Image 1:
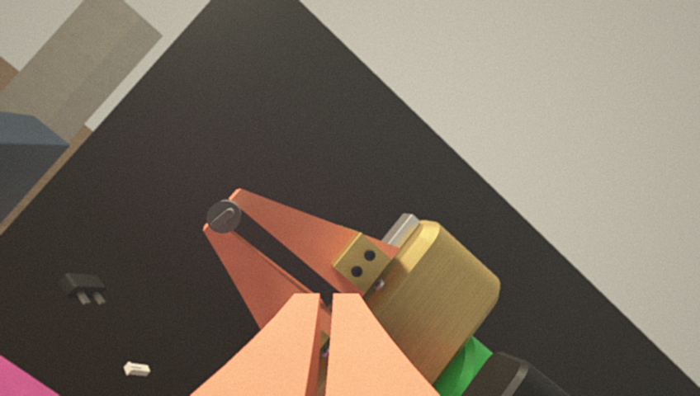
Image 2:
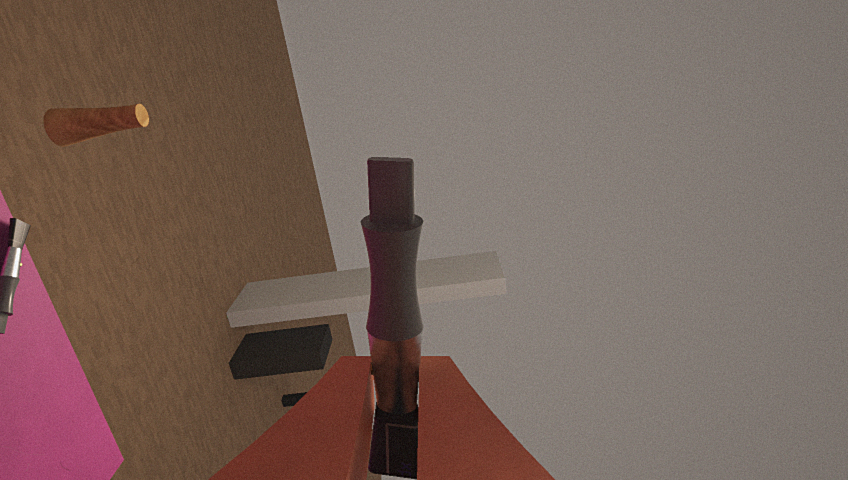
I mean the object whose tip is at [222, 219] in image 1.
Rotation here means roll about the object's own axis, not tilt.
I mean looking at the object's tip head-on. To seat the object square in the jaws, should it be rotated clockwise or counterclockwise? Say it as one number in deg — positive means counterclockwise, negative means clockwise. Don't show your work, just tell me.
10
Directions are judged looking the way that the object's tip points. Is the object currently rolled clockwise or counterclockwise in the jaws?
Counterclockwise
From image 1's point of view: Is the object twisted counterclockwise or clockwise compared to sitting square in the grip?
Clockwise
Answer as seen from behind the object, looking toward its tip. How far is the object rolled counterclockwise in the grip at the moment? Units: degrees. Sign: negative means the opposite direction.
10
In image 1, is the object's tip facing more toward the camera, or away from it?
Toward
